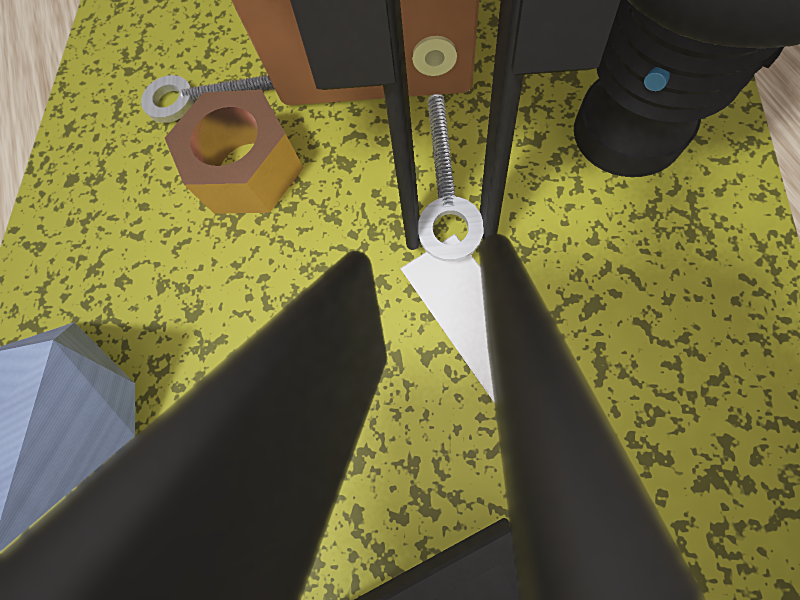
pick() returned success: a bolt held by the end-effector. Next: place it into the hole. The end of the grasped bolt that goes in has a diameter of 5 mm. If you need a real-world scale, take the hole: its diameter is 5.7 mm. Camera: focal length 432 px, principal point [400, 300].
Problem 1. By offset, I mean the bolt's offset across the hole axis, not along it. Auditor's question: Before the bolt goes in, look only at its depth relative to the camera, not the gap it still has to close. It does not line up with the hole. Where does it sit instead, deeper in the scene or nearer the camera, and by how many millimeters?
Deeper in the scene, 3 mm

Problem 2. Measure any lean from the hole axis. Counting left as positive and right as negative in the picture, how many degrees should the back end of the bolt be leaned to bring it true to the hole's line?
4.5°

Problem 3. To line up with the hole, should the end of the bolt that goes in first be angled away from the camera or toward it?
away
